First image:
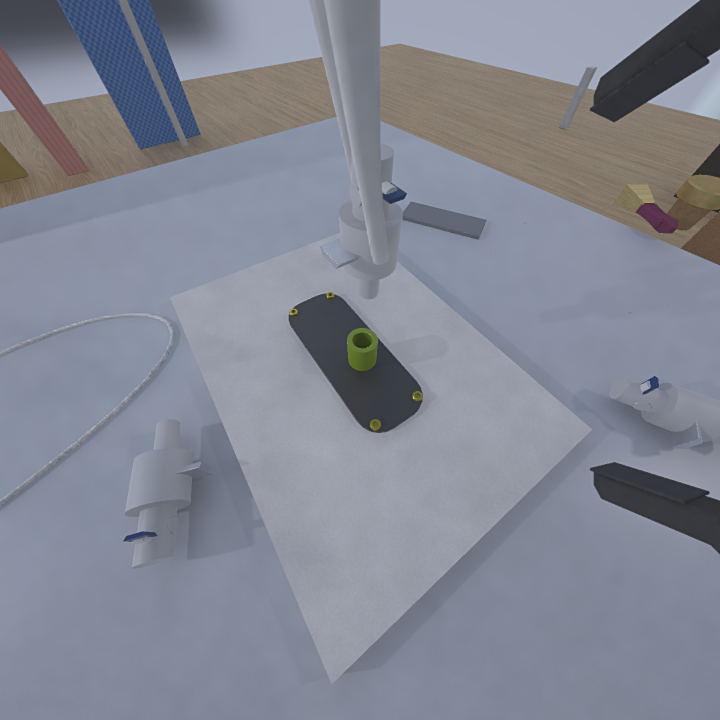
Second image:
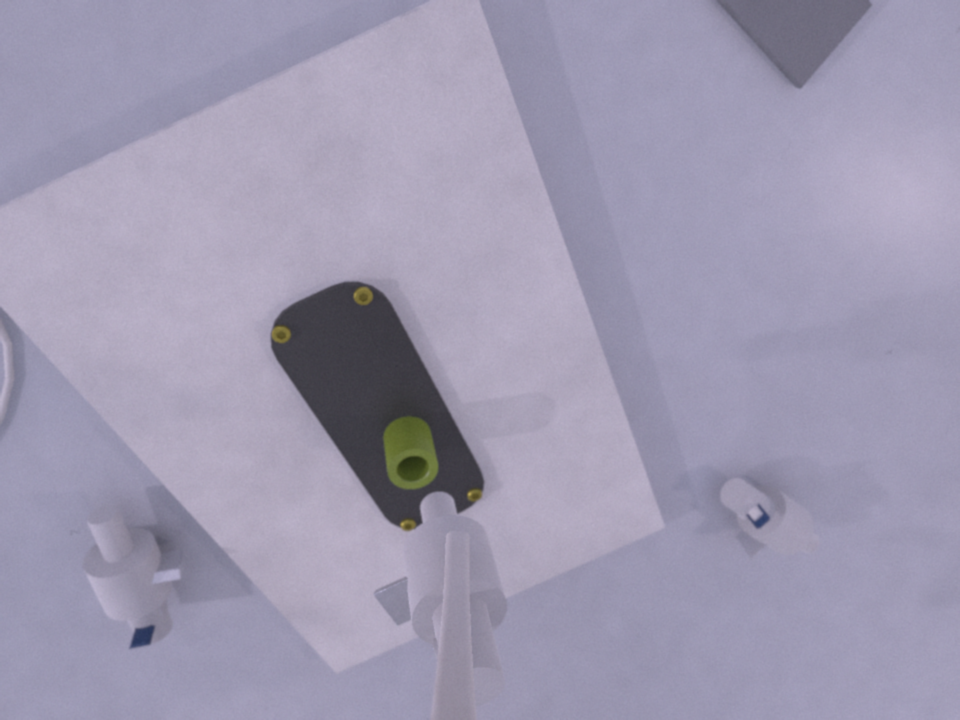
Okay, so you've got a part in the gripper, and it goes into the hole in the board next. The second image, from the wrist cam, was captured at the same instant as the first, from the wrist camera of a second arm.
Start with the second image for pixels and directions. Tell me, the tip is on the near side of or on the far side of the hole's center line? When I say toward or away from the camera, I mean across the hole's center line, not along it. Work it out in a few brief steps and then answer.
The second image: tip at [437, 504], hole at [413, 469]
The first image: tip at [368, 292], hole at [362, 339]
Let g be the gap along the axis, d the offset away from the second image's camera, and s the offset to the right in the second image
s ≈ 4.6 mm
In the second image it looks 9.9 mm out along the axis: 0.63 g + 0.78 d - 0.01 s = 9.9
In the first image it looks 20.2 mm out along the axis: 0.6 g - 0.76 d + 0.25 s = 20.2
Solving: g = 23.7 mm, d = -6.4 mm
Final answer: near side
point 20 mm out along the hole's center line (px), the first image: [362, 311]
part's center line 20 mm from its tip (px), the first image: [369, 252]
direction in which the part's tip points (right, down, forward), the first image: [-0.01, 0.57, 0.82]
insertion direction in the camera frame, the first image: [-0.01, 0.57, 0.82]
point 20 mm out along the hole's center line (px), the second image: [421, 516]
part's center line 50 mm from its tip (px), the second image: [472, 676]
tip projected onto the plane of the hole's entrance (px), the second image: [425, 449]
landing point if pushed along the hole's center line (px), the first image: [367, 327]
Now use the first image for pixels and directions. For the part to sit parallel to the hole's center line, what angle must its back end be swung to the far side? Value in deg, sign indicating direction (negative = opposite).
0
